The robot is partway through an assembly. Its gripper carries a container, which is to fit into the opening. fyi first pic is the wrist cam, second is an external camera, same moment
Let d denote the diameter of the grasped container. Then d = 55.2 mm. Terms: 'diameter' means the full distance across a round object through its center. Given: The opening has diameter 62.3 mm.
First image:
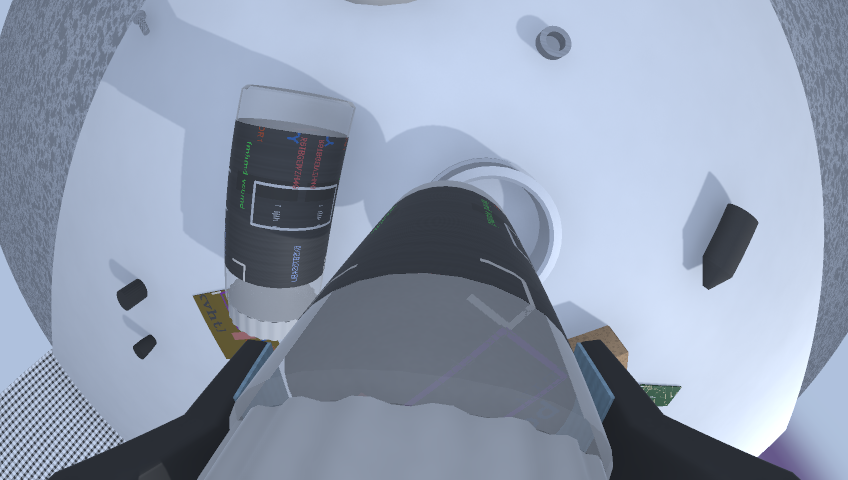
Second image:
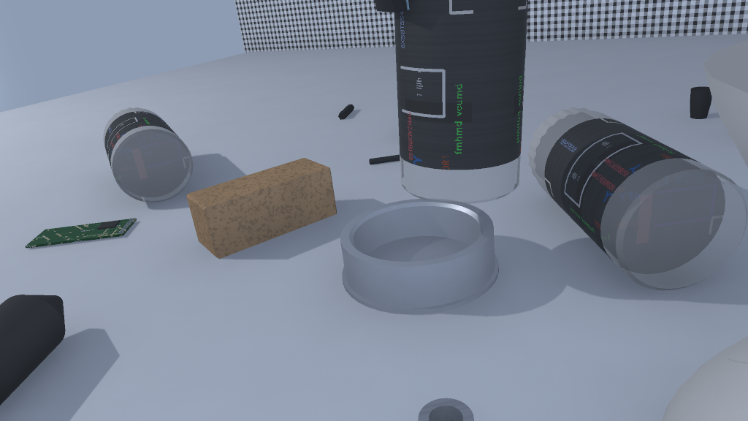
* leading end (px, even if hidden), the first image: [446, 245]
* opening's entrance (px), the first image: [490, 242]
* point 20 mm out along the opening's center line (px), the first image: [497, 258]
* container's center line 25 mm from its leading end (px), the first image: [444, 270]
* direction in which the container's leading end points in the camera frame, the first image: [0.11, -0.33, 0.94]
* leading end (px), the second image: [459, 184]
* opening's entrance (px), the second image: [415, 228]
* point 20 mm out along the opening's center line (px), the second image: [412, 190]
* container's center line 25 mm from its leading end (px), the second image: [459, 132]
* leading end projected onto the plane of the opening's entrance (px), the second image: [461, 222]
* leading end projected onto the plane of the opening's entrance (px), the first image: [446, 230]
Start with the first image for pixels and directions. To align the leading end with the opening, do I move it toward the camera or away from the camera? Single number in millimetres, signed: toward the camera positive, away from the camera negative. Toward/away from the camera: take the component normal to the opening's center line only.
-11.8
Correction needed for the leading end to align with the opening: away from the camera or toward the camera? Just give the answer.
away
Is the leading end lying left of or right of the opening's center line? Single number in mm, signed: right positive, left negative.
-19.1
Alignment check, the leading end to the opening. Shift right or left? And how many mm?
19.1 mm right
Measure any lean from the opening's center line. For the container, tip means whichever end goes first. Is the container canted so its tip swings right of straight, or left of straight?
Right
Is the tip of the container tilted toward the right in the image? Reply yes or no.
yes
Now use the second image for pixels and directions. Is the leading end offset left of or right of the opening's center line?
right
